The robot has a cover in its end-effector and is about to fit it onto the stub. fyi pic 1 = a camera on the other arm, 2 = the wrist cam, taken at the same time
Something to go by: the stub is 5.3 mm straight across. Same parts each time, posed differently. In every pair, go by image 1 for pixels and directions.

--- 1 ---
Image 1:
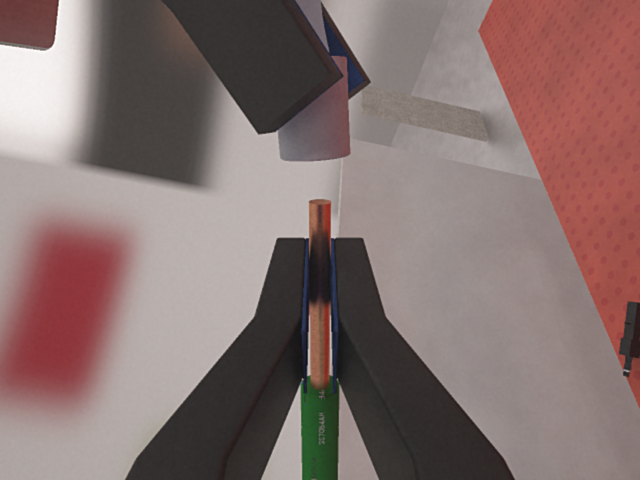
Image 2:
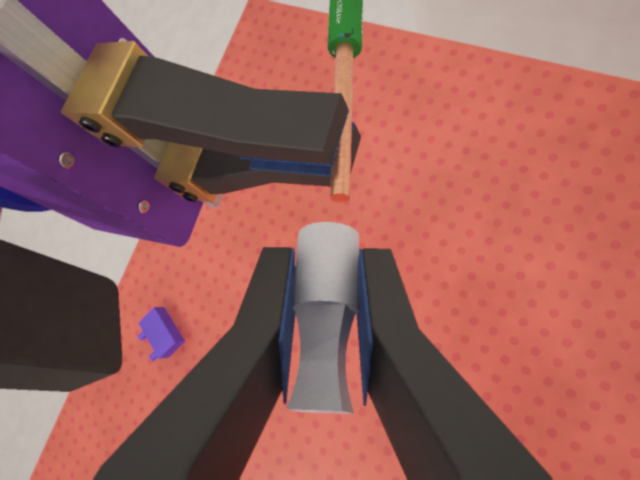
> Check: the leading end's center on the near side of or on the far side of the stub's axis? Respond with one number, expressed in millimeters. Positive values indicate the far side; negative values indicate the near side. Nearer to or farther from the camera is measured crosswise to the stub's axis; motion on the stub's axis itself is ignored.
-2.4

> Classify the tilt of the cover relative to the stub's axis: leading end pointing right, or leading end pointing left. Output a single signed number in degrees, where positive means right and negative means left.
4

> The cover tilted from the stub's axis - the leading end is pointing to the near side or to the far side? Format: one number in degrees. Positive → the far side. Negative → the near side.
-1

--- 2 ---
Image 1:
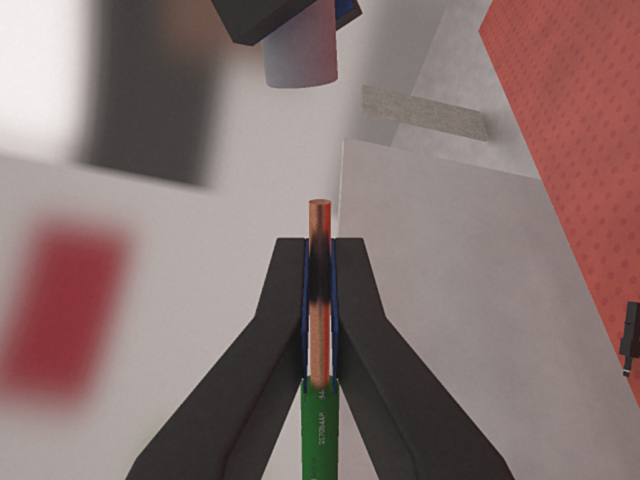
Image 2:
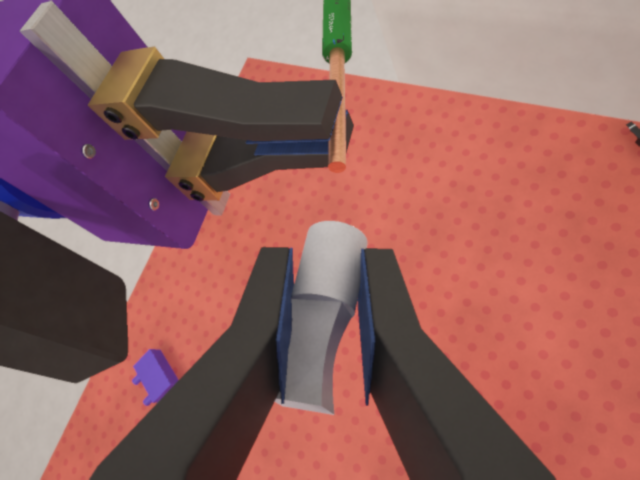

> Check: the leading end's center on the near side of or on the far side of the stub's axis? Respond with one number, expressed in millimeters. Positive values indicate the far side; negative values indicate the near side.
1.4

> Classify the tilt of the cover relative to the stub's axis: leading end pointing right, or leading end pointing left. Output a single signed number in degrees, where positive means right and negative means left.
4

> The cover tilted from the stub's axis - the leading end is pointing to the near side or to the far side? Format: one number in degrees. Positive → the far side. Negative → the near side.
10
